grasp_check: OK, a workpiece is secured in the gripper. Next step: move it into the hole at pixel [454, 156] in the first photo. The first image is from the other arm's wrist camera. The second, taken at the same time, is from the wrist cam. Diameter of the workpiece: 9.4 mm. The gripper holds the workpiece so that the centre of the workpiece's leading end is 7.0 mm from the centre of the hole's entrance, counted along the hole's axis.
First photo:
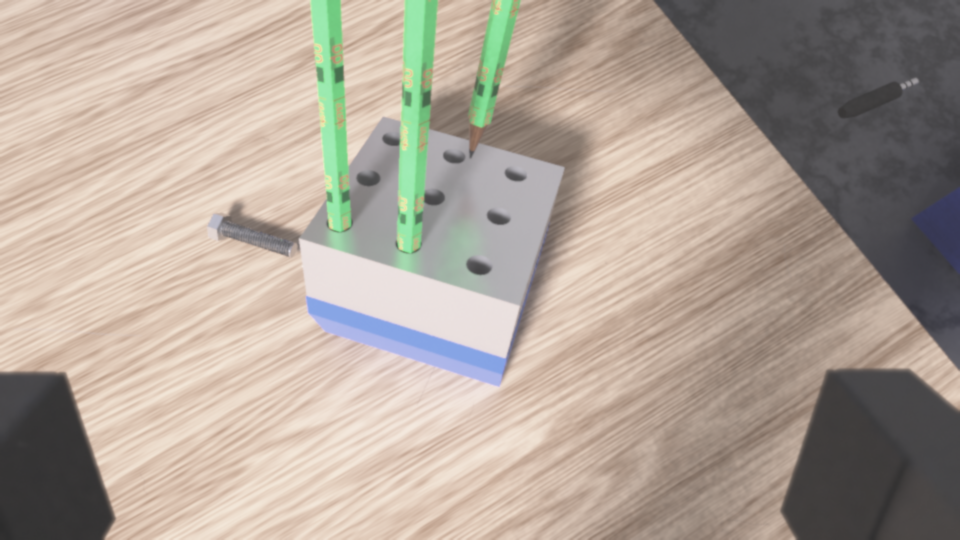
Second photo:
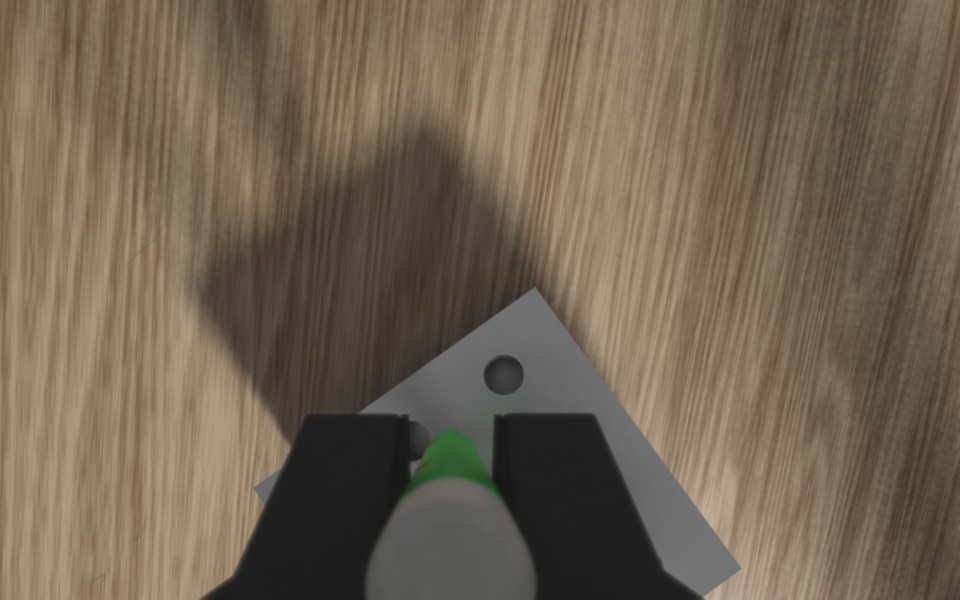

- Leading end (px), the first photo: (470, 157)
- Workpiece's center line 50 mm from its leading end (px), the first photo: (493, 58)
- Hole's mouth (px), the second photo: (410, 441)
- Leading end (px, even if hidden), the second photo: (451, 444)
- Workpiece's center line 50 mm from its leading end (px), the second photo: (451, 461)
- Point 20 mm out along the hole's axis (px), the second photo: (397, 446)
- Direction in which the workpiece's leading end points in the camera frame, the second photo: [-0.04, 0.14, 0.99]
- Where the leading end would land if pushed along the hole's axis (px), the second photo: (454, 442)
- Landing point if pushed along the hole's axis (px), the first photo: (468, 170)
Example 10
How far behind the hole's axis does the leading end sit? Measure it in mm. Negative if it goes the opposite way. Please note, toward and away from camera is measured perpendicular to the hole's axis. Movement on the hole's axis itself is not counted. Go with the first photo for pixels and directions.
-8.2
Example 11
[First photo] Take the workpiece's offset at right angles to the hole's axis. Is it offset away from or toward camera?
Toward
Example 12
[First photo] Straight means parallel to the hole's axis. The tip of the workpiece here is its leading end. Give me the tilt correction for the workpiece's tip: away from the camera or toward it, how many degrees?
Toward the camera, 4°
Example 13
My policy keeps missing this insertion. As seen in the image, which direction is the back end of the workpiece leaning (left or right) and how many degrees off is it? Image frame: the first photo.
Right, 4 degrees
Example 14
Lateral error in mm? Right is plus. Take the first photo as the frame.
7.0 mm
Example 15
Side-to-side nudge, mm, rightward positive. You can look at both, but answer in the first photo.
-7.0 mm
